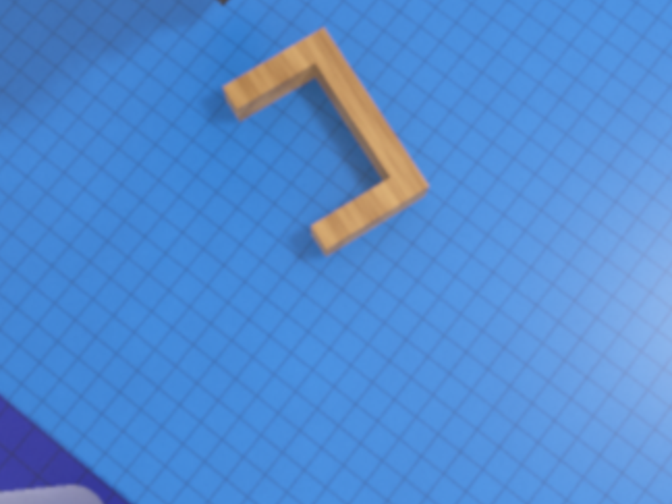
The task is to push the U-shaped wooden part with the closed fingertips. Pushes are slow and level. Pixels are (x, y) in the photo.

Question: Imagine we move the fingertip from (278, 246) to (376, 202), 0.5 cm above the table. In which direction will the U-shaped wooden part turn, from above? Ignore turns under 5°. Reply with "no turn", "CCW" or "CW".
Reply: CCW
